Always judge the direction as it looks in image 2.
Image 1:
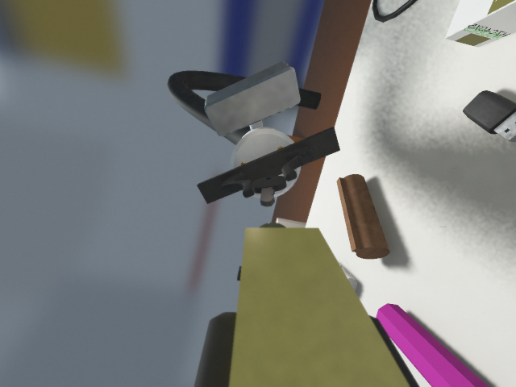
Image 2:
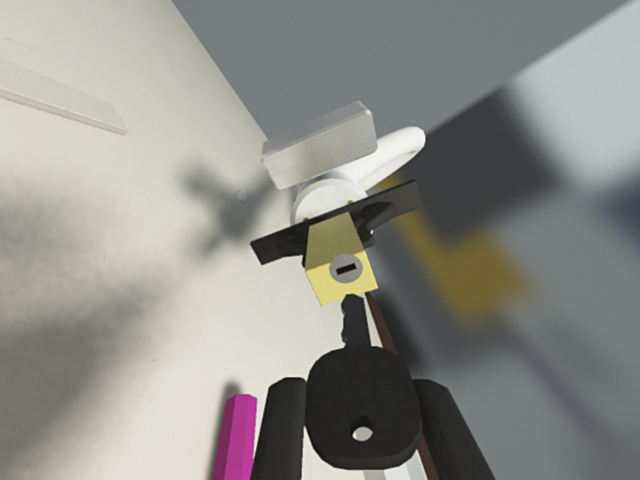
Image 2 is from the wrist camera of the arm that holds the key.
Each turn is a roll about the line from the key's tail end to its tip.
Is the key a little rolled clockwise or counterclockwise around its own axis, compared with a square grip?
counterclockwise
